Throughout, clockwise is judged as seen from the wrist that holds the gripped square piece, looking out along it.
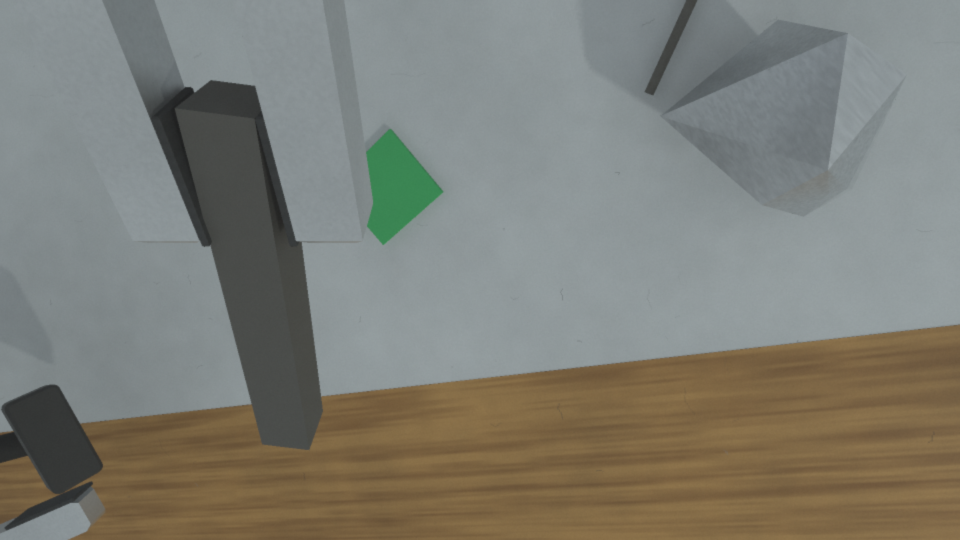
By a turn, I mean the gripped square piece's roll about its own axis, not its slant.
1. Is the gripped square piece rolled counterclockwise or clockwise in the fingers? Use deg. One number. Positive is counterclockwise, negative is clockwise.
-4.1
